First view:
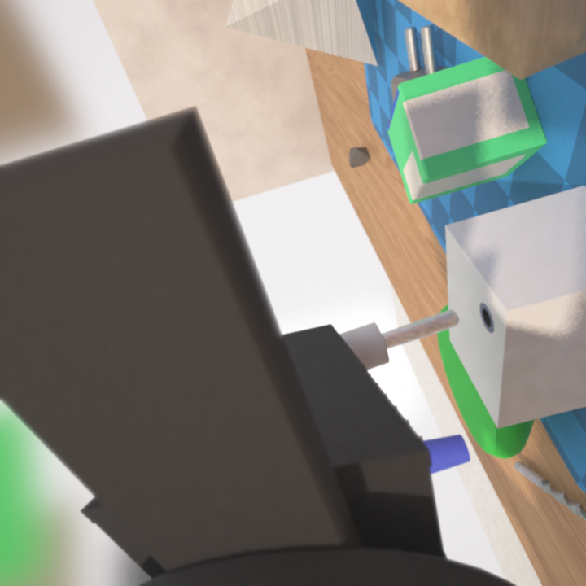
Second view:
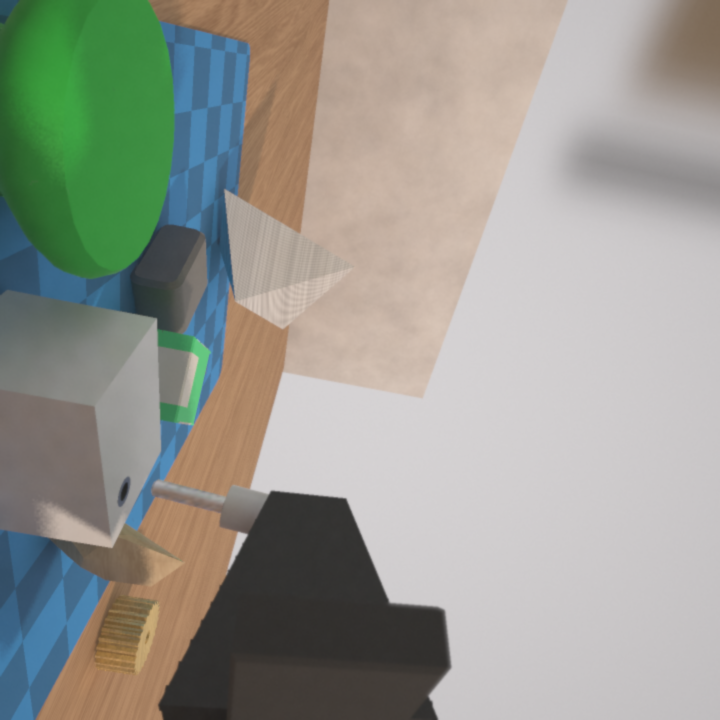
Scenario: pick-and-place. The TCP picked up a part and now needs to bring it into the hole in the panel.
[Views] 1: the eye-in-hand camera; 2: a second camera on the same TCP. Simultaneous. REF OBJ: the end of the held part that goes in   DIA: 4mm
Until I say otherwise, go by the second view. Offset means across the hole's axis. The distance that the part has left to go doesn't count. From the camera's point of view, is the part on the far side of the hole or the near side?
The far side
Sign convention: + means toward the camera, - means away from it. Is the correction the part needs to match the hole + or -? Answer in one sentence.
The correction is +.
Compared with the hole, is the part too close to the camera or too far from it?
Too far
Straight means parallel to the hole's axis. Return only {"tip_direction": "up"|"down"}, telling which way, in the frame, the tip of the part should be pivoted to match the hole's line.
{"tip_direction": "down"}
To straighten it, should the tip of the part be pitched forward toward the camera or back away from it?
The tip should be pitched forward toward the camera.
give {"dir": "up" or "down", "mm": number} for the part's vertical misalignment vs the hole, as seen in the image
{"dir": "up", "mm": 2.1}
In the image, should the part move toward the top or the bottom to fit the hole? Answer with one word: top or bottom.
bottom
